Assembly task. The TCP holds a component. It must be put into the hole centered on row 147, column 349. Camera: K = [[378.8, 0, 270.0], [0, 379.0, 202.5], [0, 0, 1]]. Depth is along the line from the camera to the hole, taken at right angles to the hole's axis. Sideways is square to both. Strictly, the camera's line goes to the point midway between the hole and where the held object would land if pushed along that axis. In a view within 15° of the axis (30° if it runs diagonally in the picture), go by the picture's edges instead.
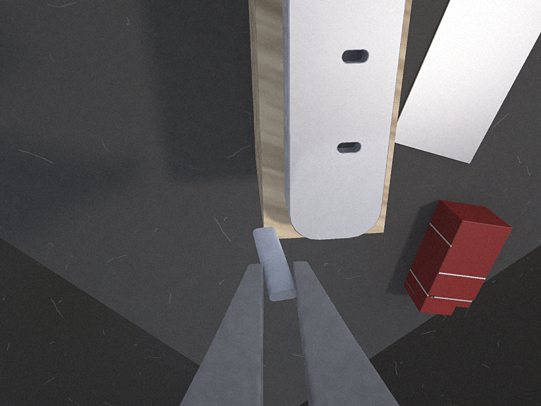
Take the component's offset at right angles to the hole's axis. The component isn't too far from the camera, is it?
Yes, it is.
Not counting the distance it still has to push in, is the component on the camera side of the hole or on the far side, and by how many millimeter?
On the far side, 14.1 mm.
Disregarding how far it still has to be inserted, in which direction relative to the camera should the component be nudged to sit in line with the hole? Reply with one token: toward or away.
toward
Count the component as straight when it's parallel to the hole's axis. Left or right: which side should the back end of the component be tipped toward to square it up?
Left
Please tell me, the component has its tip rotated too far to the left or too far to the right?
Too far to the left.
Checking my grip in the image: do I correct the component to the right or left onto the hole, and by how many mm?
Right, 40.2 mm
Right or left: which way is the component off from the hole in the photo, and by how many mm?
Left, 40.2 mm
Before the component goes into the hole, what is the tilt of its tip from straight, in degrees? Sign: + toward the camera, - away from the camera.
+4.6°
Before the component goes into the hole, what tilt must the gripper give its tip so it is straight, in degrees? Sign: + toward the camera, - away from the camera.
-4.6°
